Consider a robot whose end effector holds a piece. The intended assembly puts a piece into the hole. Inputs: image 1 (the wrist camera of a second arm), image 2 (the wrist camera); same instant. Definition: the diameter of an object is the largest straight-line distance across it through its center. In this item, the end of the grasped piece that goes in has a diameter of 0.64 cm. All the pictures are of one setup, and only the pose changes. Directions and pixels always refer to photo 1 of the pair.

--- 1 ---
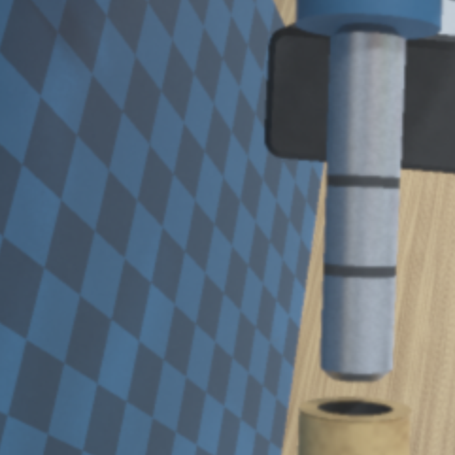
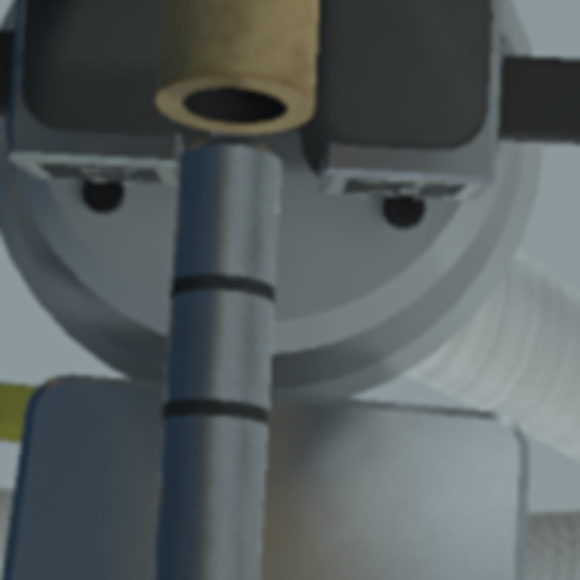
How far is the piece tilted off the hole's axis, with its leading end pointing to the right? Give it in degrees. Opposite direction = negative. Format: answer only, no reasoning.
0.0
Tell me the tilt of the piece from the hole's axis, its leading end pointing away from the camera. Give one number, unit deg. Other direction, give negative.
0.0
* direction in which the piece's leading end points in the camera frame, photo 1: [-0.04, 1.00, 0.09]

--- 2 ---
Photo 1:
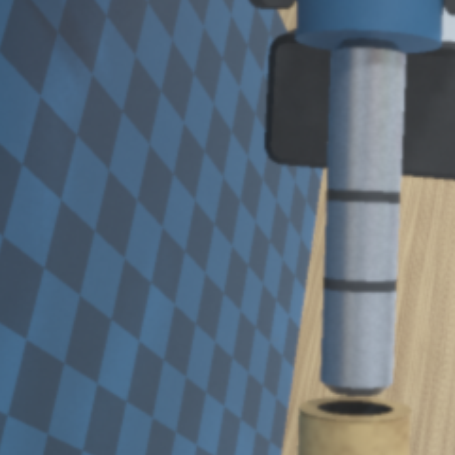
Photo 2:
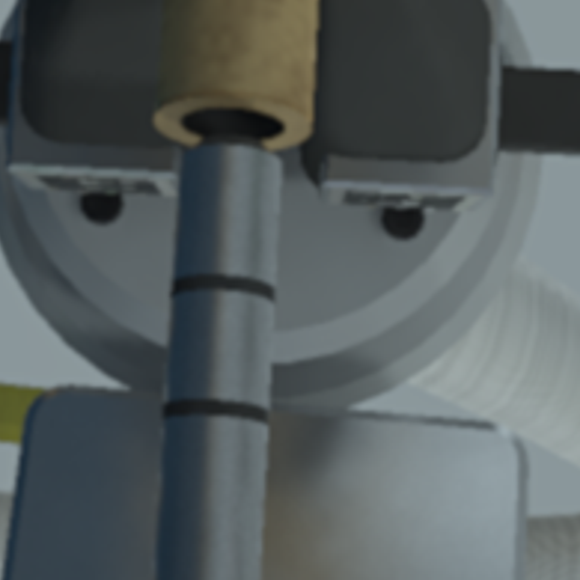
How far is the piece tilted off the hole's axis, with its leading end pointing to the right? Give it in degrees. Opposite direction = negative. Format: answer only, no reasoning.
0.0
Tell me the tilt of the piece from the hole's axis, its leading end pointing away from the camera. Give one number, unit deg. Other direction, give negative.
0.0
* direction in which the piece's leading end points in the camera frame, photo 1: [-0.04, 1.00, 0.09]

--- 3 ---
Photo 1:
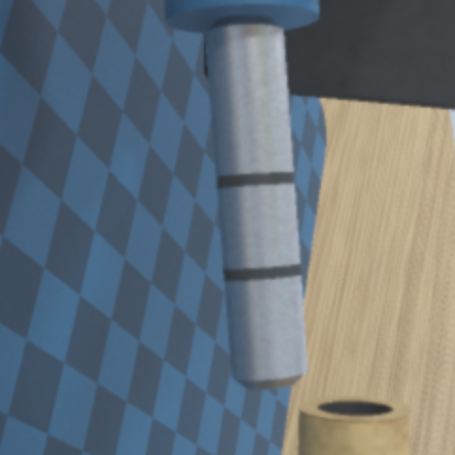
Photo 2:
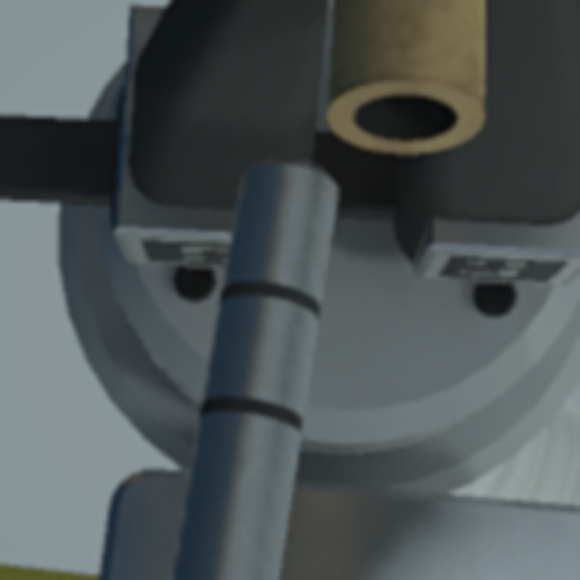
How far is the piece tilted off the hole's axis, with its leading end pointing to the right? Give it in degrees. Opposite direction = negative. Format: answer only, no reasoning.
+5.9
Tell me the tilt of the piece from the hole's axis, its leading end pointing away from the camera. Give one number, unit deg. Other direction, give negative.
-0.8
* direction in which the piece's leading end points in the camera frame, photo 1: [0.06, 0.99, 0.08]

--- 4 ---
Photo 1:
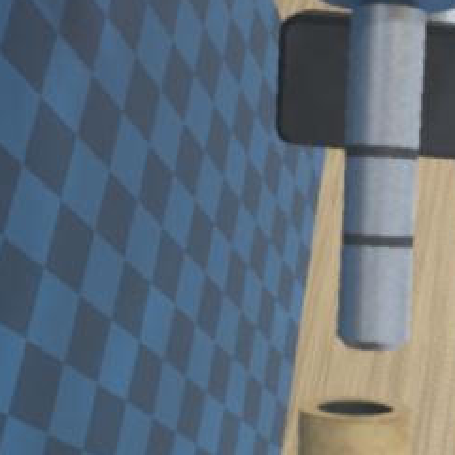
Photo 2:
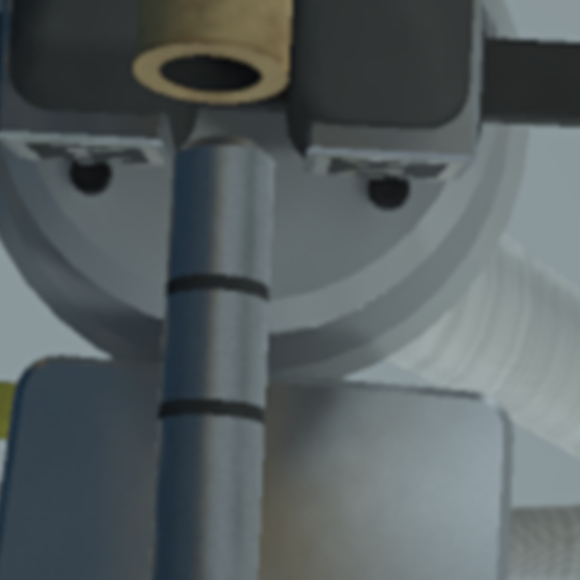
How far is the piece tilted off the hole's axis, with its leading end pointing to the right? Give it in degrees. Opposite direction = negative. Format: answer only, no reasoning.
-0.7
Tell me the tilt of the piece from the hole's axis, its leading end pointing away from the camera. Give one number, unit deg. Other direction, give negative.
-0.2
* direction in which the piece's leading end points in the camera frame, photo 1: [-0.05, 1.00, 0.08]
